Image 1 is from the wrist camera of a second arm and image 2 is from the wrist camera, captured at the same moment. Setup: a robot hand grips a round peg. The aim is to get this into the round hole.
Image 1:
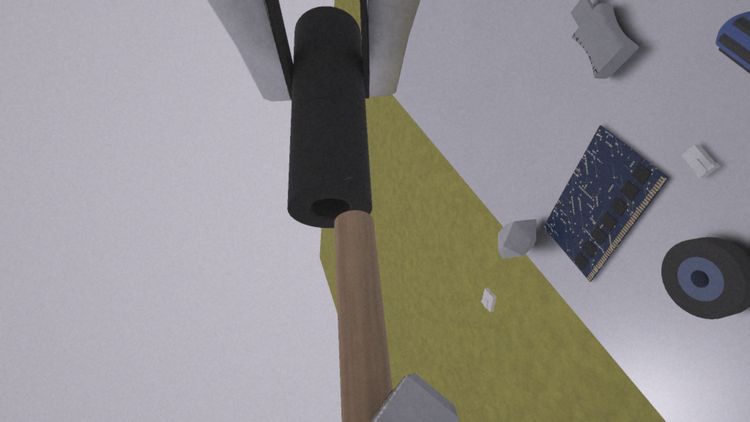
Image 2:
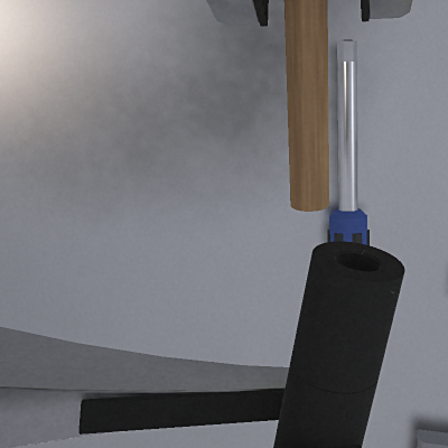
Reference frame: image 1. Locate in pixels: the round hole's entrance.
[330, 209]

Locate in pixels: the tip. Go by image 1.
[353, 222]

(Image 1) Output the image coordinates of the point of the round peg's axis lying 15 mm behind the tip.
[363, 349]

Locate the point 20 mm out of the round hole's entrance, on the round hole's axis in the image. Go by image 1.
[332, 365]

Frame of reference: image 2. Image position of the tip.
[310, 204]

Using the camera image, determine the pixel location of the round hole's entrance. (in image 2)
[358, 260]

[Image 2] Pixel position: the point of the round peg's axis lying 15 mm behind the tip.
[307, 76]

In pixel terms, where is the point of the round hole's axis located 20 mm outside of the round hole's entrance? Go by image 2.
[395, 96]

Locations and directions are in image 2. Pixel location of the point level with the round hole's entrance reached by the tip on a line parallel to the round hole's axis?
[302, 246]

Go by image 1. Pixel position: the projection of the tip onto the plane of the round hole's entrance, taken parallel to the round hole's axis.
[352, 183]

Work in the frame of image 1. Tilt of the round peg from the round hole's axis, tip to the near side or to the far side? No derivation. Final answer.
Far side

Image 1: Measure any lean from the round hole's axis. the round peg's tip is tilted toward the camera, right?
no

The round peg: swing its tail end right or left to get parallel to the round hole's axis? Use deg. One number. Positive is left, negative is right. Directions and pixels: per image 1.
1.1

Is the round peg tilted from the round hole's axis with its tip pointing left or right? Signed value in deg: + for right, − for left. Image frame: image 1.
-1.1

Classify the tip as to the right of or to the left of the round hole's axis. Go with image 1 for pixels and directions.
Right

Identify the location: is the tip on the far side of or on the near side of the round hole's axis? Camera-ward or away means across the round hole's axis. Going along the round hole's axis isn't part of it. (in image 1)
Near side

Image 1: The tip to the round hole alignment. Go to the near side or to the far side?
Far side
